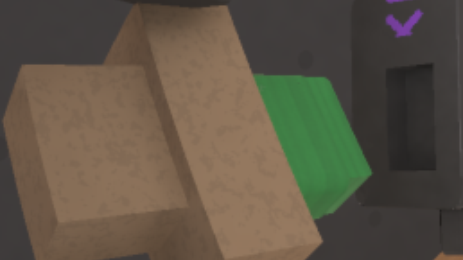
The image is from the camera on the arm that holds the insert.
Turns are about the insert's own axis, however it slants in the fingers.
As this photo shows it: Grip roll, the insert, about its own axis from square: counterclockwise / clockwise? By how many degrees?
Counterclockwise, 32°

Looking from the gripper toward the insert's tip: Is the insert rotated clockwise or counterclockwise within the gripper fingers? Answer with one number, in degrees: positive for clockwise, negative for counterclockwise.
-32
